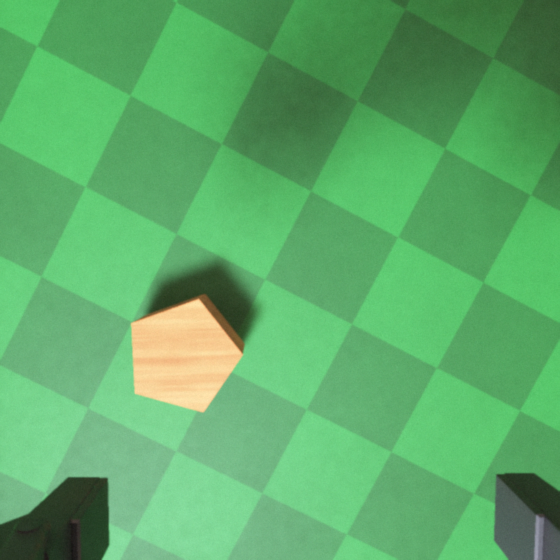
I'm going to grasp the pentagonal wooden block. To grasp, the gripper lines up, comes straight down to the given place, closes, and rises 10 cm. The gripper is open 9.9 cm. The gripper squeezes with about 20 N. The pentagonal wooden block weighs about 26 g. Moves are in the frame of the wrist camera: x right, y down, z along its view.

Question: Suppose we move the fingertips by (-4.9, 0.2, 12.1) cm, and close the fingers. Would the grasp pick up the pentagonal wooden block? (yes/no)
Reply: no

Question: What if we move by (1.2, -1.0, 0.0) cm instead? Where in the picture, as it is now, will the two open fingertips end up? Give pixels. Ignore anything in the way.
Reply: (154, 470) and (538, 466)

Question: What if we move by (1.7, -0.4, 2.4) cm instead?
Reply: (191, 461) and (516, 458)

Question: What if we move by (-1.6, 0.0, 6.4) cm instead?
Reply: (121, 435) and (382, 433)

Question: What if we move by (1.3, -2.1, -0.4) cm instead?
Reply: (155, 432) and (551, 429)

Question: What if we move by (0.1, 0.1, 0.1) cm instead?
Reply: (114, 511) and (495, 507)

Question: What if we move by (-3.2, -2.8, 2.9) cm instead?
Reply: (37, 380) and (354, 378)
